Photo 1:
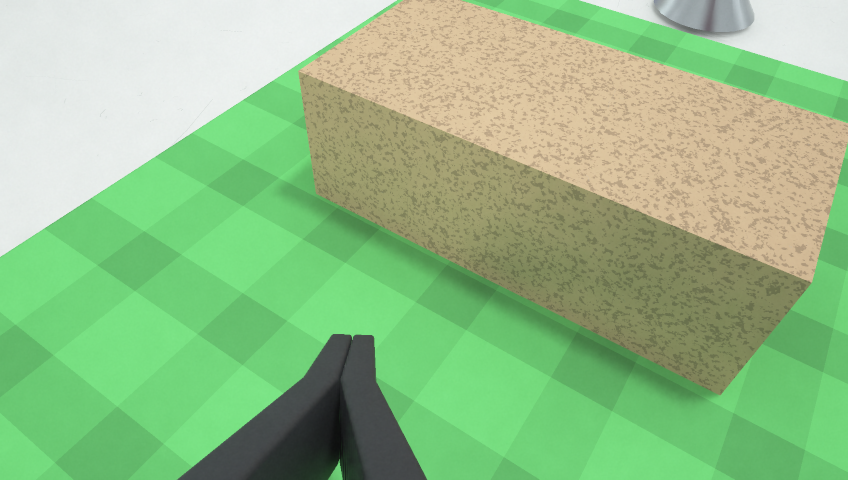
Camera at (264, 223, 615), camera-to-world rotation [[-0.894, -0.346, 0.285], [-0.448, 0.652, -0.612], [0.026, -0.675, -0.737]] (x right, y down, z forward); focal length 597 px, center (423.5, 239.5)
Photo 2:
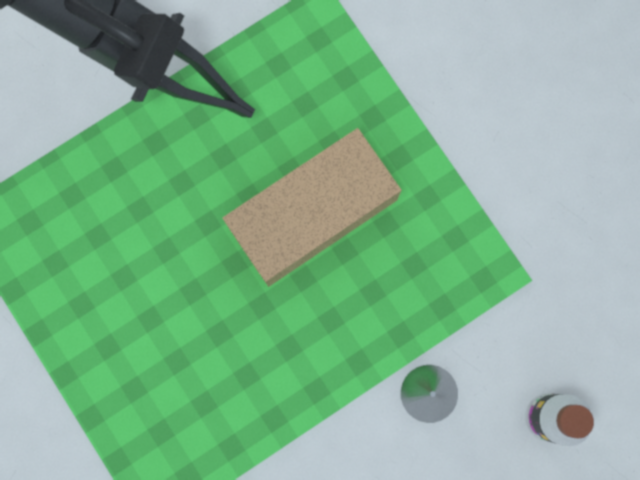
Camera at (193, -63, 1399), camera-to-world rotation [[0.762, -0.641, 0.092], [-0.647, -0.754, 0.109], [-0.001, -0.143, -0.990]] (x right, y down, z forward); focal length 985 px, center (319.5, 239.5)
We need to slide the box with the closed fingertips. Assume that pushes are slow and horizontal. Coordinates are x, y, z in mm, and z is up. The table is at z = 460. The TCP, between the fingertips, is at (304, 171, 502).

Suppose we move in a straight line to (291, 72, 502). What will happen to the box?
It slides along with almost no turn.

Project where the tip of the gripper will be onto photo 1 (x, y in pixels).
(554, 136)

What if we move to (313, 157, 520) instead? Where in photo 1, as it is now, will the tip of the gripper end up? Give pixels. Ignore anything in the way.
(344, 256)

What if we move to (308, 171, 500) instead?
(334, 370)

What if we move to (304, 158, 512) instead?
(381, 302)

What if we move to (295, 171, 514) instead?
(384, 359)

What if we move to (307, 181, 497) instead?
(315, 417)

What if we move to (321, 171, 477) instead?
(298, 395)

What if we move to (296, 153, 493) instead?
(421, 347)

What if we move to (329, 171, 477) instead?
(273, 382)
